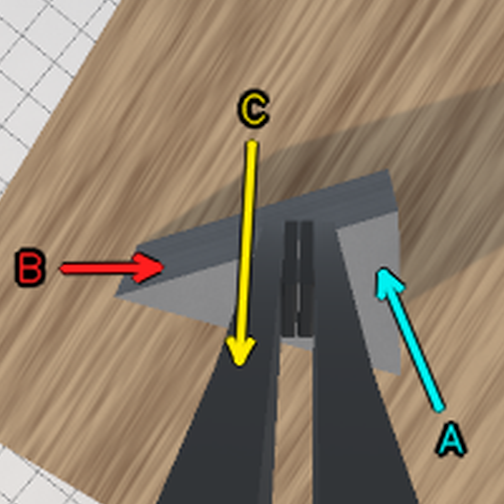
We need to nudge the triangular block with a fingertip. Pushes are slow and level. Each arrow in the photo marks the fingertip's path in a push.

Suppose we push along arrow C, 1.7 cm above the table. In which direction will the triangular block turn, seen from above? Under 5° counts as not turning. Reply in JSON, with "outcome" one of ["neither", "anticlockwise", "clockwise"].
{"outcome": "anticlockwise"}
